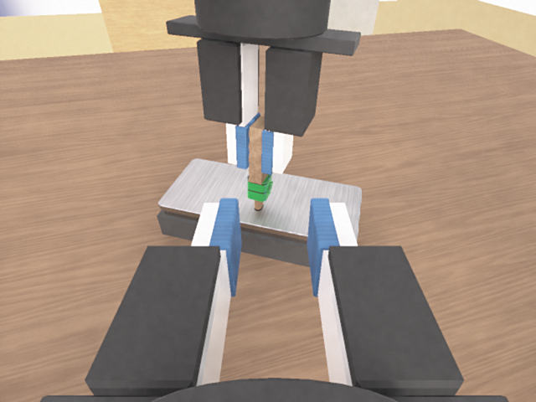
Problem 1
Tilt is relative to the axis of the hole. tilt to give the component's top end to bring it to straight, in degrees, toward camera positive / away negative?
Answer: +3.9°

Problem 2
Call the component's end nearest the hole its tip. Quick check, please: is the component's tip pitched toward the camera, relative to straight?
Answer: Yes

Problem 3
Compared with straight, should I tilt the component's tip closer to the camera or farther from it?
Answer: Farther from the camera.

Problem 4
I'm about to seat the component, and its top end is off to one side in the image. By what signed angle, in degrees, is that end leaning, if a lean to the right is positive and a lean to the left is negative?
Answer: 2.5°
